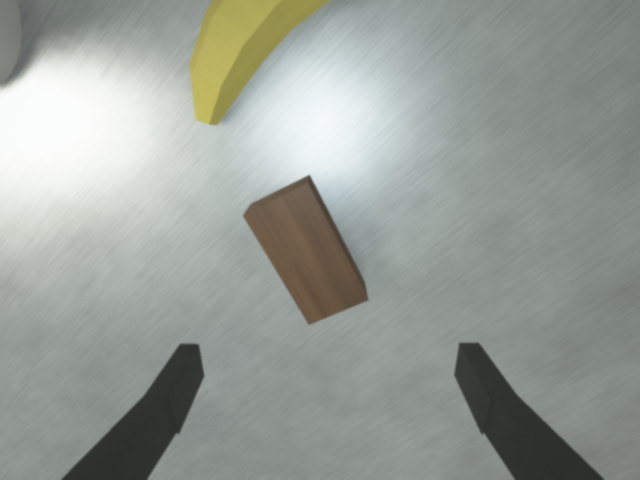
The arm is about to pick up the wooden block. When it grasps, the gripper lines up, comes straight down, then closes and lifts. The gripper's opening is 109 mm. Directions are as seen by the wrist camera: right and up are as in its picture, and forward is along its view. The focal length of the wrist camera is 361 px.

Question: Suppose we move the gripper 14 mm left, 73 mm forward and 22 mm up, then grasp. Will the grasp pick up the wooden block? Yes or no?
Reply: Yes

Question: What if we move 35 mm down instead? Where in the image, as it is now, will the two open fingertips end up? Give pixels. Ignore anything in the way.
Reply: (202, 441) and (456, 441)

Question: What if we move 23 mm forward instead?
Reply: (217, 344) and (438, 343)
